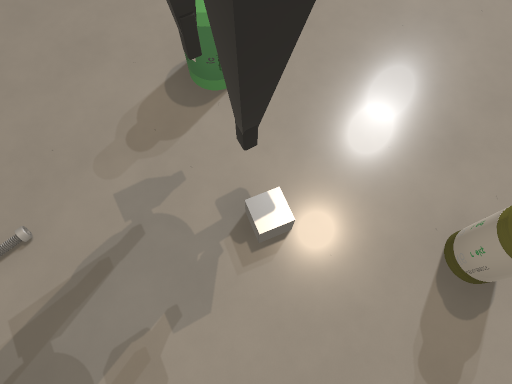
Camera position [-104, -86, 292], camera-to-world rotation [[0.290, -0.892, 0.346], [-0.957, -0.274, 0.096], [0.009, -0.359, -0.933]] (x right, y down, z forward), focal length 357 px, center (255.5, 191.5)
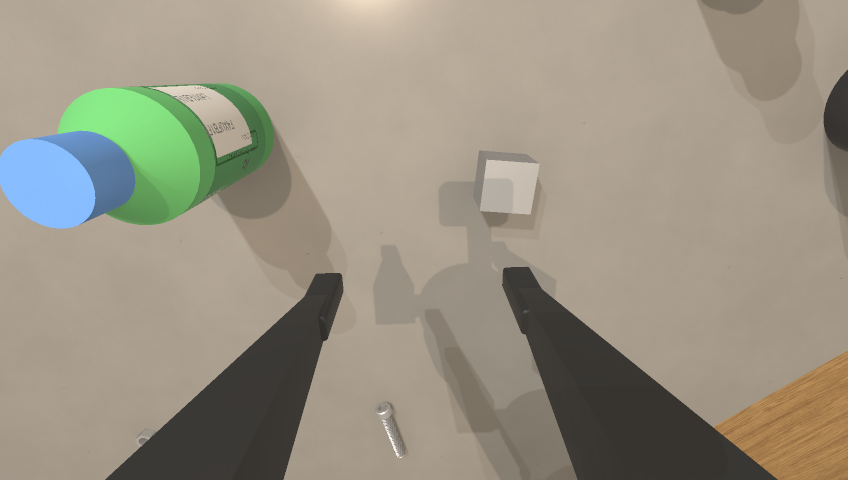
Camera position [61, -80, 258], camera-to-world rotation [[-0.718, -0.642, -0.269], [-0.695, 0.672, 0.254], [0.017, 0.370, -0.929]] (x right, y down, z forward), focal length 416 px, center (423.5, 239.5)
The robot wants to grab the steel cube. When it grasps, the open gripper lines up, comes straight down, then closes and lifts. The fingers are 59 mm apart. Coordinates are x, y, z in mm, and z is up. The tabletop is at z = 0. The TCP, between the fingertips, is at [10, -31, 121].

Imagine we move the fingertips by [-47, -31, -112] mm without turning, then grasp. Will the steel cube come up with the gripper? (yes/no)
no

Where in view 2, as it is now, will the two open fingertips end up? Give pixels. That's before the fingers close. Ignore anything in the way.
[460, 213] and [553, 210]

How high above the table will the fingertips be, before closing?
9 mm
